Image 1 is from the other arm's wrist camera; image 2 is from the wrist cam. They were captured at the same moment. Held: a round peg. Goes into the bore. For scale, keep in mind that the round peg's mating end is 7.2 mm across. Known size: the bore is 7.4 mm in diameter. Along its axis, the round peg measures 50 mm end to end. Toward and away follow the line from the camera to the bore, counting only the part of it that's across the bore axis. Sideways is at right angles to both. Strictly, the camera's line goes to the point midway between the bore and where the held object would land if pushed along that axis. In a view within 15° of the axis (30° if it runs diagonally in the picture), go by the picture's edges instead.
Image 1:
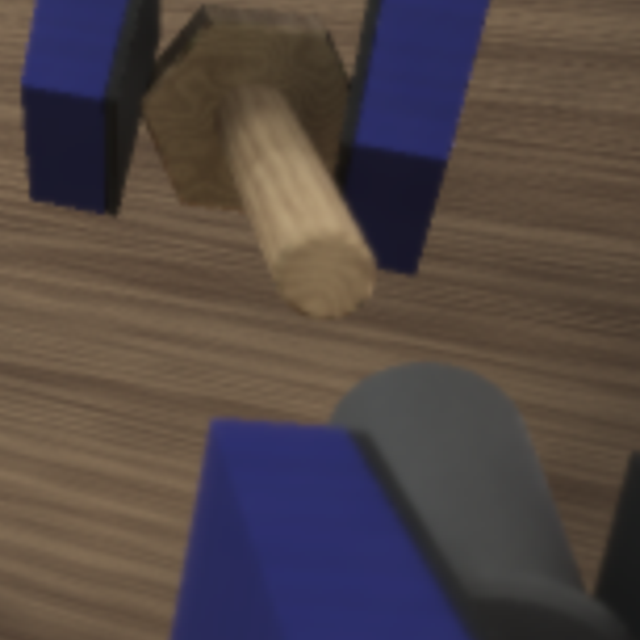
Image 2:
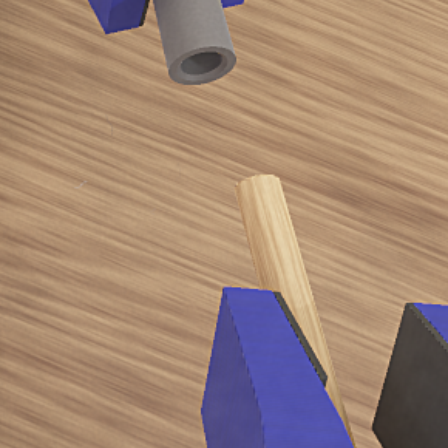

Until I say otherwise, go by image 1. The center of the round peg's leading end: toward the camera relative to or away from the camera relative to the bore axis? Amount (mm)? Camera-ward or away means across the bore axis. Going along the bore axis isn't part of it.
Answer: Toward, 1.9 mm
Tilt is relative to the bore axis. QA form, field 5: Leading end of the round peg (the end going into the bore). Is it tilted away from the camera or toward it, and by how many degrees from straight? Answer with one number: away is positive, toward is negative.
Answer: -4.1°
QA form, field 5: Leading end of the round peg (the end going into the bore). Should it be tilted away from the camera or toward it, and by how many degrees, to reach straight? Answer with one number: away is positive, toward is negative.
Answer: 4.1°
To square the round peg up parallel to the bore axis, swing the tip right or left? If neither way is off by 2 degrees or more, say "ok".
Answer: Left
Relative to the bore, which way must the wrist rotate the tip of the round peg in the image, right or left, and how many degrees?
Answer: Left, 4.5 degrees
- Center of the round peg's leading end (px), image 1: (325,276)
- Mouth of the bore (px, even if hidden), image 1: (425,447)
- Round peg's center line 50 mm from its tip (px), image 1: (244,101)
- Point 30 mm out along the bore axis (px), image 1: (372,252)
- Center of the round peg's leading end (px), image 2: (255,181)
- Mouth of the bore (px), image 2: (202,66)
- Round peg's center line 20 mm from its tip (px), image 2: (289,304)
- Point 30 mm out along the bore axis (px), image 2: (240,222)
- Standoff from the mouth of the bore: 23.2 mm
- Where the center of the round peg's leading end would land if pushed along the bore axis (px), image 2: (225,64)
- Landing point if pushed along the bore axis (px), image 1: (359,430)
